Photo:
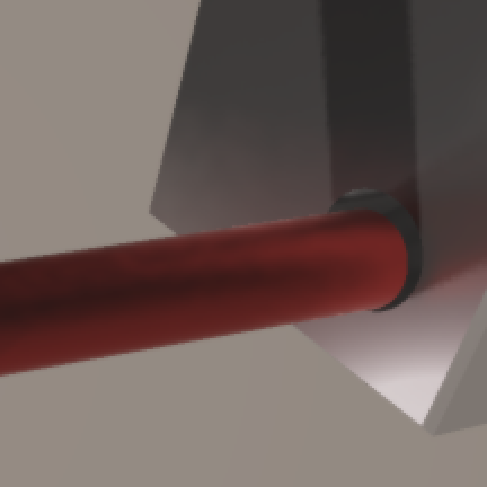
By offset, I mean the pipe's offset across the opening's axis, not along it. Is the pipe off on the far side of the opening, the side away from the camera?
No
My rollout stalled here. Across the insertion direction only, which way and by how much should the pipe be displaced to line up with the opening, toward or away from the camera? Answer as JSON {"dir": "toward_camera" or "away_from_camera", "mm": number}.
{"dir": "away_from_camera", "mm": 0.8}
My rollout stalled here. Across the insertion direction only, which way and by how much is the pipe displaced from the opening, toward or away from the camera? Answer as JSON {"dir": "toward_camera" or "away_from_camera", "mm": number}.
{"dir": "toward_camera", "mm": 0.8}
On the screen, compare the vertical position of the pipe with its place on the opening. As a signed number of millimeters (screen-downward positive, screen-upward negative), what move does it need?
-0.6 mm
